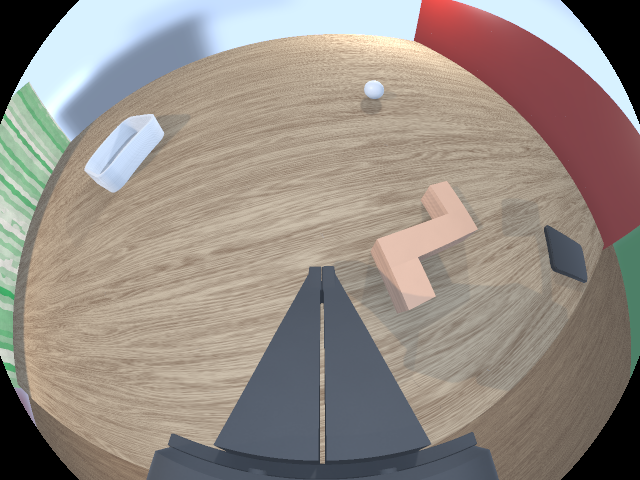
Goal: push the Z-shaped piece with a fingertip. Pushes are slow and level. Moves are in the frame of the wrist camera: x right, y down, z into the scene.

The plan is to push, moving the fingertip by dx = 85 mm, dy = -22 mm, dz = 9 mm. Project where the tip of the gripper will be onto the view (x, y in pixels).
(423, 242)

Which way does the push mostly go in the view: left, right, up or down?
right

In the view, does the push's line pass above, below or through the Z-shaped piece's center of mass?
Through it

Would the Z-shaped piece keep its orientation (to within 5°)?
Yes.

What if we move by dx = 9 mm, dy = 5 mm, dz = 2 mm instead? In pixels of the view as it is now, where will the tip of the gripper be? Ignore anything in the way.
(334, 279)
